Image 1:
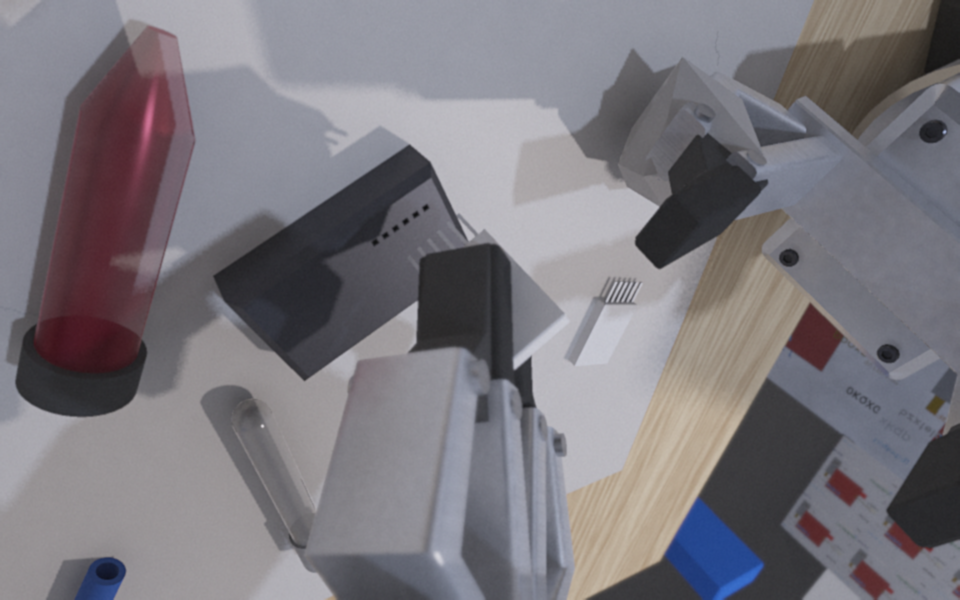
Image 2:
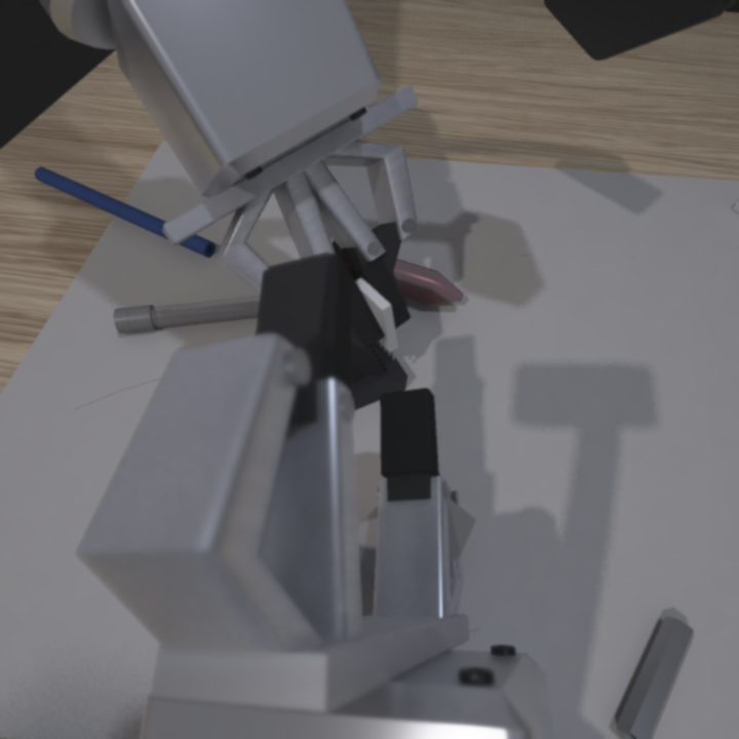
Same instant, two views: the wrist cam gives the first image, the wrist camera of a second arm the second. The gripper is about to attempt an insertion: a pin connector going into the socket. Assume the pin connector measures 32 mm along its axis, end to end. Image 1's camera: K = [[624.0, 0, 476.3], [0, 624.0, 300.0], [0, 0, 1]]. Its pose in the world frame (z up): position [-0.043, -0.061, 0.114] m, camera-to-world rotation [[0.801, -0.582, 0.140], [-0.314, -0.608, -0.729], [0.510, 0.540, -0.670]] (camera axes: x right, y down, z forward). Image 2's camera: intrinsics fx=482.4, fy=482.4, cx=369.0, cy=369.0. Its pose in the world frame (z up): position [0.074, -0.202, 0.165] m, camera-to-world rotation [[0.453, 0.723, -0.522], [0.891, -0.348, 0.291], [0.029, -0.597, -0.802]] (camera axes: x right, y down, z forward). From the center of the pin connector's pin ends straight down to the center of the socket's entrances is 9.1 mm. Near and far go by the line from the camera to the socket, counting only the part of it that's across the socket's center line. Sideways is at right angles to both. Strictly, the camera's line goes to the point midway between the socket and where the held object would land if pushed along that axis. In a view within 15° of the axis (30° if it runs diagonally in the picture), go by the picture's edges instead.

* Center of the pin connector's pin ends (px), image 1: [433, 236]
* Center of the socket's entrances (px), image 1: [400, 225]
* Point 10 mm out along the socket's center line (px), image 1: [422, 248]
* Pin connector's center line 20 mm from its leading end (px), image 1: [491, 302]
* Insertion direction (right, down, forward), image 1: [-0.51, -0.54, 0.67]
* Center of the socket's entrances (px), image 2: [377, 357]
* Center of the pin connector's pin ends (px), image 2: [383, 348]
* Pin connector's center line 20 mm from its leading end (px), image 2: [376, 316]
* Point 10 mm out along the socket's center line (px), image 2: [378, 341]
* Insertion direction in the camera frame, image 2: [-0.03, 0.60, 0.80]
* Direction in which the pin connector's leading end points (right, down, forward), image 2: [0.14, 0.53, 0.84]
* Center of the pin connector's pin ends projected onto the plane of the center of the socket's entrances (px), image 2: [382, 363]
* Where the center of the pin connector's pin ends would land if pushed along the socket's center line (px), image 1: [413, 215]
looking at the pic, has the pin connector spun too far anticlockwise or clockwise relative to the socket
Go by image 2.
anticlockwise
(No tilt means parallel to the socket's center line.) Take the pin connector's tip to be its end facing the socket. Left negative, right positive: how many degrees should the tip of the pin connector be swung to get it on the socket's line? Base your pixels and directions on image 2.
-10°
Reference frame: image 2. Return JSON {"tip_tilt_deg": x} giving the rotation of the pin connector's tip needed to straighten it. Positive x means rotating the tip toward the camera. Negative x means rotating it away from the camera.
{"tip_tilt_deg": 5}
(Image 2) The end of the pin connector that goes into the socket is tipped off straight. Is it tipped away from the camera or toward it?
away
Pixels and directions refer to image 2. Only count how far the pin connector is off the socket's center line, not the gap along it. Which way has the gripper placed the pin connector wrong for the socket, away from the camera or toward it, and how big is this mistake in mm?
Toward the camera, 3 mm.
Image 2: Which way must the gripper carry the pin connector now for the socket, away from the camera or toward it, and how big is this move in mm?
Away from the camera, 3 mm.
